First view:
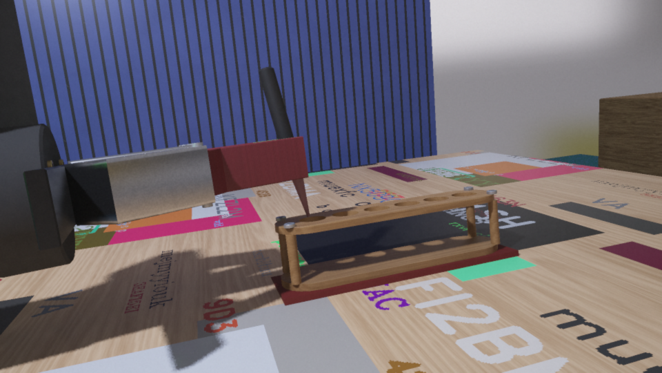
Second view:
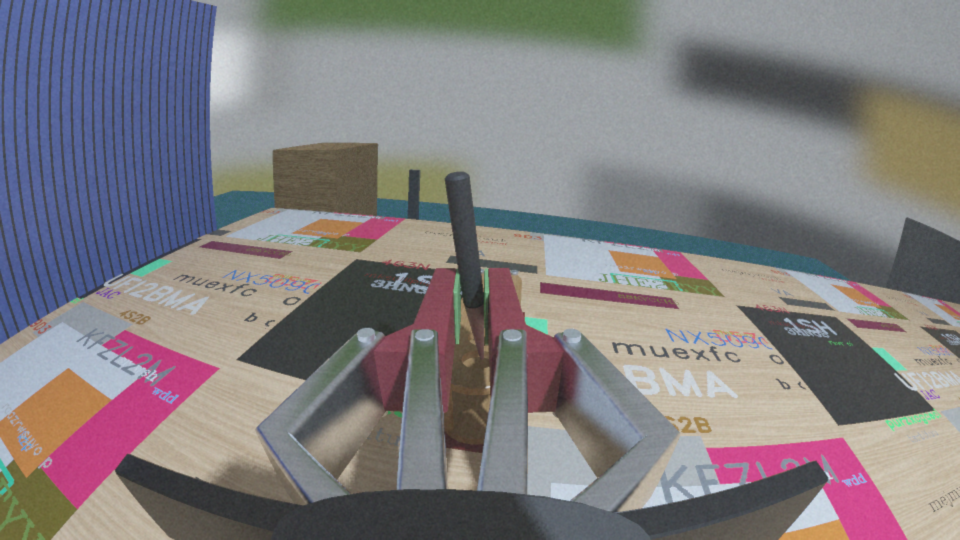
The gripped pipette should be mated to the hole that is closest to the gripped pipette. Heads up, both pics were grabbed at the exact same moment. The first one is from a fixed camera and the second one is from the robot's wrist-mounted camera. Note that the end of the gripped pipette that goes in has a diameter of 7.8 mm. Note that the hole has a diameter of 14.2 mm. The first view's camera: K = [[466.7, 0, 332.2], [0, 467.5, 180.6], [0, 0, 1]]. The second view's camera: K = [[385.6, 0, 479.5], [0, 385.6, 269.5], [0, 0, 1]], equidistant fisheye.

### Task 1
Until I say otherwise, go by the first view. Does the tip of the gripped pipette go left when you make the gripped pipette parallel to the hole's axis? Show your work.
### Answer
Tip at (308, 216)
50 mm back along its center line: (281, 122)
If it were straight, that would be at (297, 118)
The difference has a component of 16.6 px left
At about 1.99 px/mm, that's 16.6 / 1.99 = 8.3 mm
Its tail end leans asin(8.3 / 50) = 10° that way, so its tip points right
=> yes
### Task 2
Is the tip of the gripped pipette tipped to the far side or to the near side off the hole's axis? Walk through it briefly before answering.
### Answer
If it were straight, the gripped pipette would be seen about 80° from end-on
It's seen about 83° from end-on
Its tail end leans 83 - 80 = 3° to the far side, so its tip points to the near side
=> near side
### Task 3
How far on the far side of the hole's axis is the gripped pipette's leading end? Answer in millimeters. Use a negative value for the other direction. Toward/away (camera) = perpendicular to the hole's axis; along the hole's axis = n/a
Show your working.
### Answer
The first view: tip at (308, 216), hole at (312, 219)
The second view: tip at (481, 358), hole at (478, 359)
Let g be the gap along the axis, d the offset away from the first view's camera, and s the offset to the right in the first view
s ≈ -1.9 mm
In the first view it looks 1.6 mm out along the axis: 0.98 g + 0.18 d = 1.6
In the second view it looks 1.5 mm across the axis (right is positive): -0.94 d + 0.35 s = 1.5
Solving: g = 2.1 mm, d = -2.3 mm
=> -2.3
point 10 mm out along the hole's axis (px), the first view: (310, 200)
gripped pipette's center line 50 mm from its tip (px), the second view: (466, 251)
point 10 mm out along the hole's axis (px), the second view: (478, 339)
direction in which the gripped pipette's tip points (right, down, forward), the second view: [0.11, 0.87, 0.48]
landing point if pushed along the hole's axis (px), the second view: (481, 362)
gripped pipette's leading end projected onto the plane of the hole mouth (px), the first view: (309, 220)
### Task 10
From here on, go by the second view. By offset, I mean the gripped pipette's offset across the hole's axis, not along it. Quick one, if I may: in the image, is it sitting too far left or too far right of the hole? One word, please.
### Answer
right
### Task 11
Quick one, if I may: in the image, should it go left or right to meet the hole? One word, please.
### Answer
left
